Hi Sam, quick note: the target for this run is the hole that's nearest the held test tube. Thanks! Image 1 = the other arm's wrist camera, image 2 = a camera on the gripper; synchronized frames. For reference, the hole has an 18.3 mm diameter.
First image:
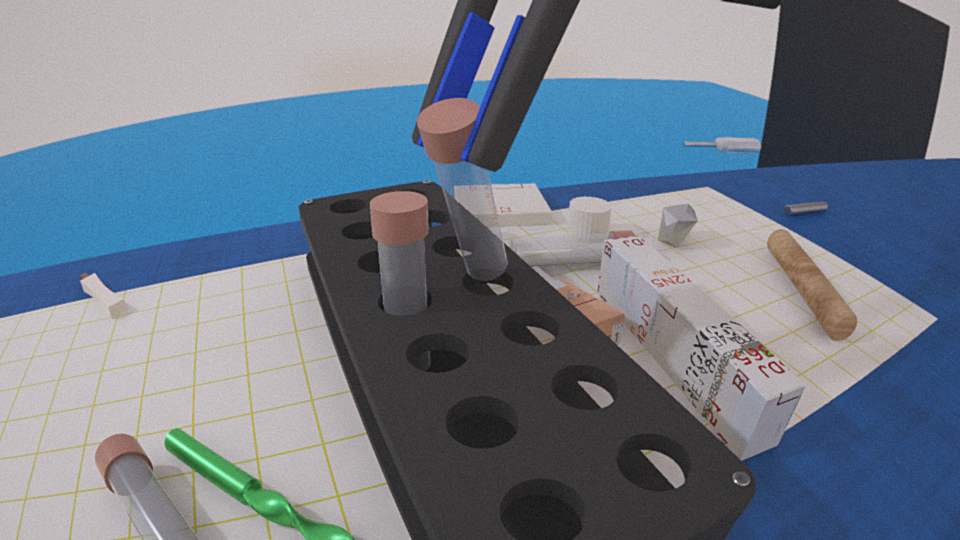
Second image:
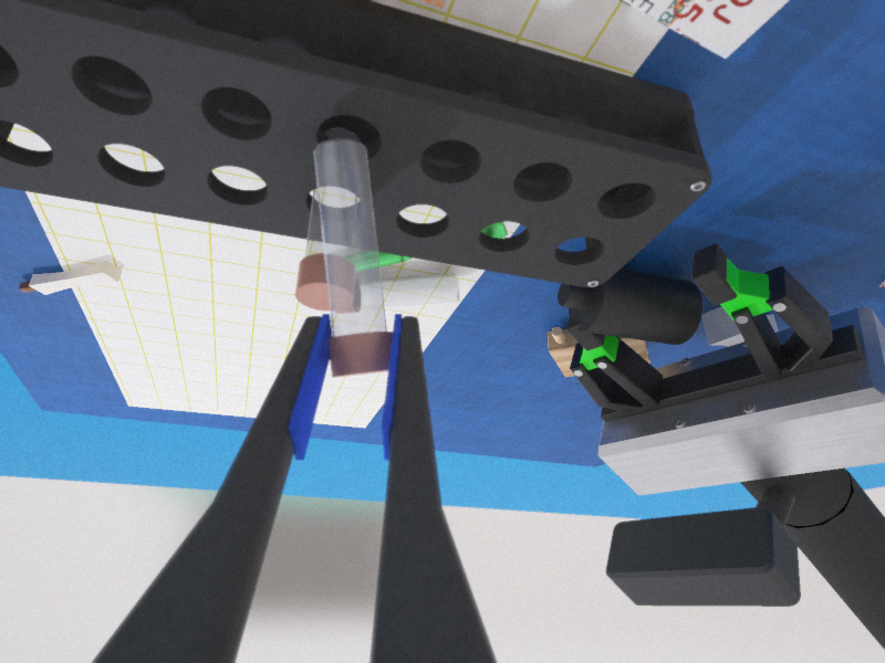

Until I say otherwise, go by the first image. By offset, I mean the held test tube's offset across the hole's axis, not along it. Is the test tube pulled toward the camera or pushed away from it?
pushed

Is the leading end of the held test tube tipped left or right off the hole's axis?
Right

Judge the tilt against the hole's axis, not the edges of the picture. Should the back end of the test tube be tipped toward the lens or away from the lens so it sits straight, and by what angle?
Away from the lens, 20.0°

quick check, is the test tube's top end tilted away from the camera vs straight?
no
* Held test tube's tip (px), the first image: (487, 266)
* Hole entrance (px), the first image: (487, 281)
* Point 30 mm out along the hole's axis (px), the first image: (489, 201)
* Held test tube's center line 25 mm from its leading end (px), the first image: (474, 214)
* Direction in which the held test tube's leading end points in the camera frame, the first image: [0.18, 0.65, 0.74]
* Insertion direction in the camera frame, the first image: [-0.01, 0.87, 0.49]
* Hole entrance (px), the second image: (349, 140)
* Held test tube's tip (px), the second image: (339, 148)
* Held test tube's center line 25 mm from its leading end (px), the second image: (349, 236)
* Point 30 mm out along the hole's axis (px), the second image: (340, 226)
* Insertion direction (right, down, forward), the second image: [0.00, -0.89, 0.45]
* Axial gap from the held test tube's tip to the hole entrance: 5 mm
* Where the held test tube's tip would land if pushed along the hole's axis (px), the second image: (341, 135)
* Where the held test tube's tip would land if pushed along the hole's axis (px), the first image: (487, 277)

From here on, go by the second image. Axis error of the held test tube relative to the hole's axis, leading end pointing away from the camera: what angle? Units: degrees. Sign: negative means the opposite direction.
-19.4
